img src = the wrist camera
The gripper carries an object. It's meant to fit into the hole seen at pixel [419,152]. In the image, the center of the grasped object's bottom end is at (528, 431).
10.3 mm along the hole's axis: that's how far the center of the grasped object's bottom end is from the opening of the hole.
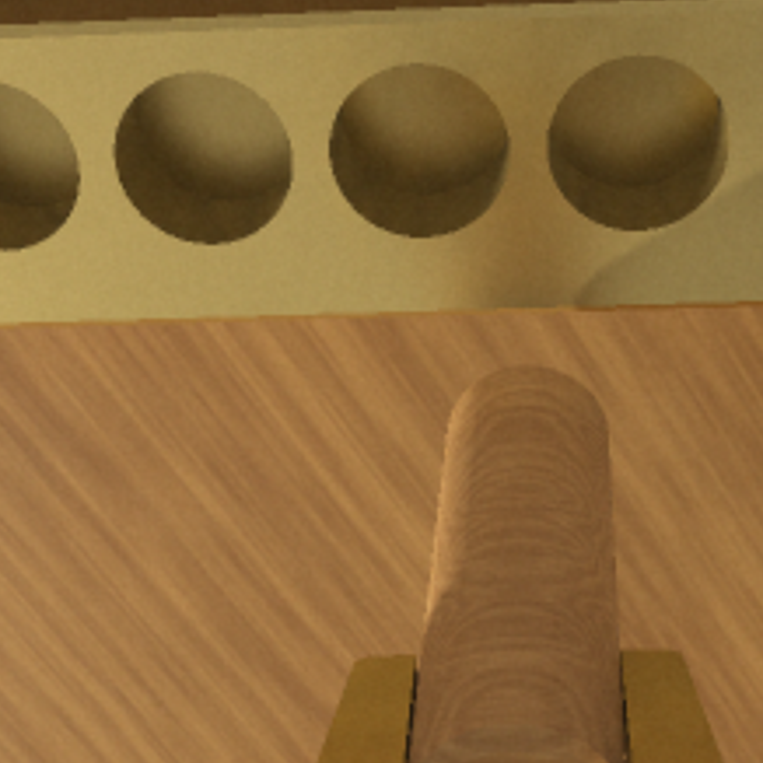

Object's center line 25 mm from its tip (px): (524, 525)
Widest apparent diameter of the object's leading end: 132 px
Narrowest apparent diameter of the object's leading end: 116 px
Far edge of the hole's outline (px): (415, 237)
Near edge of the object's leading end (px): (533, 372)
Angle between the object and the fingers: 1 degree
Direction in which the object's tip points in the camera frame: [0.05, -0.49, 0.87]
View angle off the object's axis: 28 degrees
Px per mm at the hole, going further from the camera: 7.3
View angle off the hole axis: 19 degrees
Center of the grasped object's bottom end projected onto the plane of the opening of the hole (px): (528, 397)
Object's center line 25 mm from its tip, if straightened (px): (527, 525)
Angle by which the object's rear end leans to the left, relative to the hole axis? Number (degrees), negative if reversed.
1
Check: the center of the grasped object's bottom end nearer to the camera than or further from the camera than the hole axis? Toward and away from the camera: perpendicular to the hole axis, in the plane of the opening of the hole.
Further
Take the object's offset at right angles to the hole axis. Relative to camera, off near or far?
Far
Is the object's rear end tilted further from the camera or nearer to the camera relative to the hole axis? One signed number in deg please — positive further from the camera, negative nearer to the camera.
0
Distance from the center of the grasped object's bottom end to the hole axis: 38.8 mm
